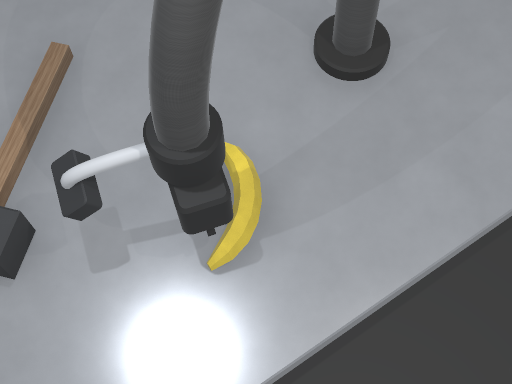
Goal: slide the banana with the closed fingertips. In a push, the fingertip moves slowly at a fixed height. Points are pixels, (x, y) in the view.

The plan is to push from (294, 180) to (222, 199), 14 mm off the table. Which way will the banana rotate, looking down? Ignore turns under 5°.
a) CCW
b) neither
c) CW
a
